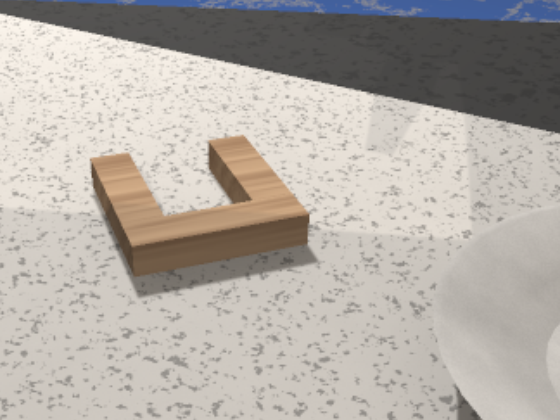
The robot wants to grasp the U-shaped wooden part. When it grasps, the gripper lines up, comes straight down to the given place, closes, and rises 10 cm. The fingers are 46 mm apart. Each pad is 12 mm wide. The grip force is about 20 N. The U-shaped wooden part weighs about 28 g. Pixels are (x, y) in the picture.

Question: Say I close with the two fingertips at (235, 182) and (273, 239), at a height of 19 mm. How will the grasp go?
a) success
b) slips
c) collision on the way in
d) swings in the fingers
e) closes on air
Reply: e
